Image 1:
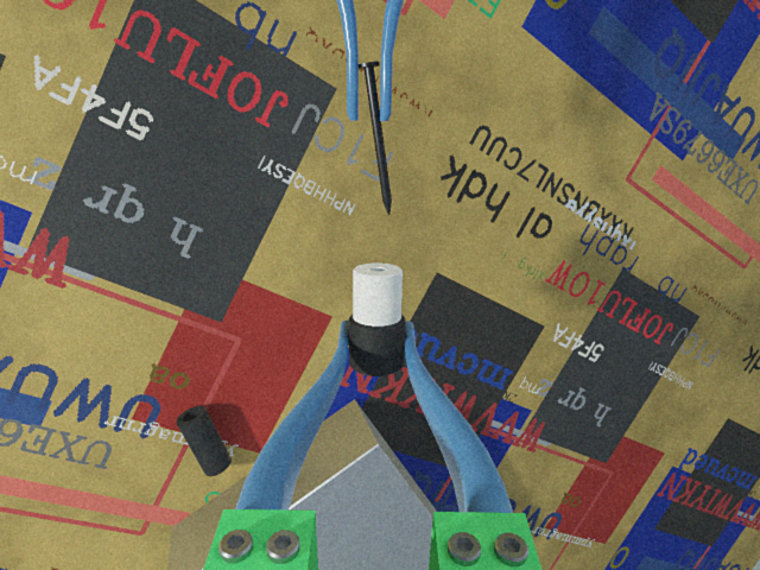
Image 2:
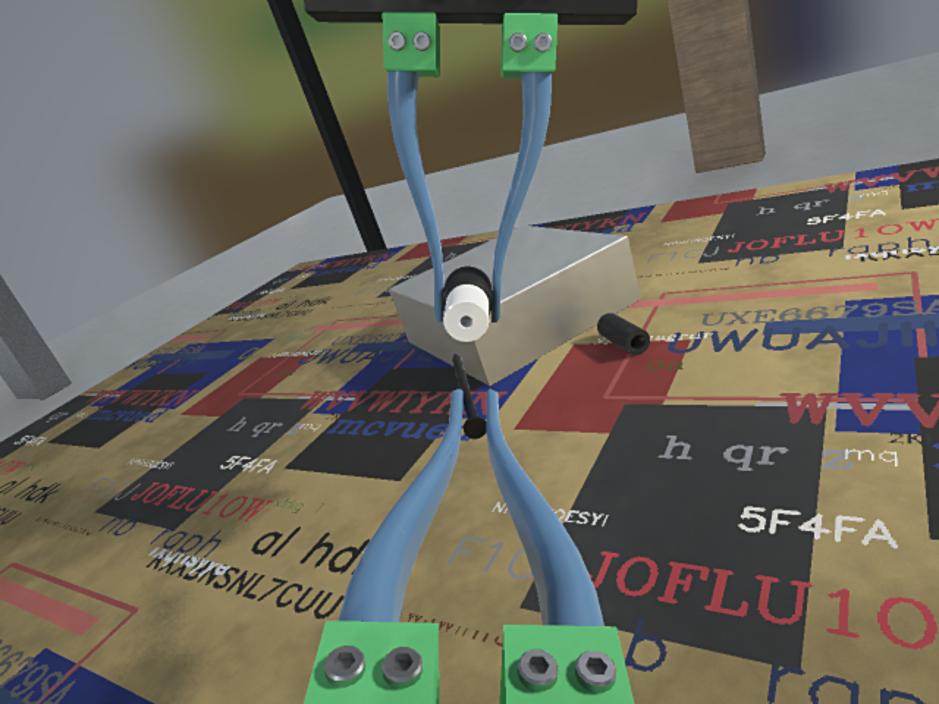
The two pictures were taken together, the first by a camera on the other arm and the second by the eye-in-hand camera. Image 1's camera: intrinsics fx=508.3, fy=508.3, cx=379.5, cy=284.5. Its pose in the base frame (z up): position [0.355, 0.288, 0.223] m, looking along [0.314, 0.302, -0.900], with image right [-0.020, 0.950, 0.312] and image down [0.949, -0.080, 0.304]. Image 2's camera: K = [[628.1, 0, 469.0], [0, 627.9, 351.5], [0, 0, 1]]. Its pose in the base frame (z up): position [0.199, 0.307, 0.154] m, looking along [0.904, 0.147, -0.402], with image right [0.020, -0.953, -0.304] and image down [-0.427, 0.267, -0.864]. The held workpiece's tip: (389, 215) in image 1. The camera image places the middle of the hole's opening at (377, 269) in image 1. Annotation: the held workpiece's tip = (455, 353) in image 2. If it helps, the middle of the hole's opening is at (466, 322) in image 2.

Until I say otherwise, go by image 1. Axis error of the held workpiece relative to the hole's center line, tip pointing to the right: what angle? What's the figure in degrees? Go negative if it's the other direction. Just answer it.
9
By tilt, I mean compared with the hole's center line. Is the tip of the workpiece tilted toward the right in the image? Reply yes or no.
yes
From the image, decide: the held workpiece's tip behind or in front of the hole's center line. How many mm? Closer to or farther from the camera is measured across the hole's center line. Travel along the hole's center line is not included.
4.1 mm behind
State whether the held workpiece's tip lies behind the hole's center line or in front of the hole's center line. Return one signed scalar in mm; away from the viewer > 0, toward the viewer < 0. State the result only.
4.1
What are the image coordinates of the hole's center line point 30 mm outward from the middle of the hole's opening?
(379, 173)
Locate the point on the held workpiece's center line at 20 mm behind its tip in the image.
(380, 150)
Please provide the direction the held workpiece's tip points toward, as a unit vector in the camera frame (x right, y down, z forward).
[0.14, 0.94, 0.30]
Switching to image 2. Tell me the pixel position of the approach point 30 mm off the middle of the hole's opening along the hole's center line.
(464, 361)
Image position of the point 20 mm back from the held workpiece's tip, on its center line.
(463, 383)
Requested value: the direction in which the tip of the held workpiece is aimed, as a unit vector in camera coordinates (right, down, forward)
[-0.14, -0.44, 0.89]
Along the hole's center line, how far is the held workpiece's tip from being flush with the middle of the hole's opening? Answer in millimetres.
16.8 mm
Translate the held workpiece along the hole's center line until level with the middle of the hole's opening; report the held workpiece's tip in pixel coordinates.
(456, 332)
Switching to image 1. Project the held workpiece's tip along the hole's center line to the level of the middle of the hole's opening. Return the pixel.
(388, 266)
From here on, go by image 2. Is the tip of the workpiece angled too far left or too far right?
Too far left
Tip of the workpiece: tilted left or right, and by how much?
Left by 9°
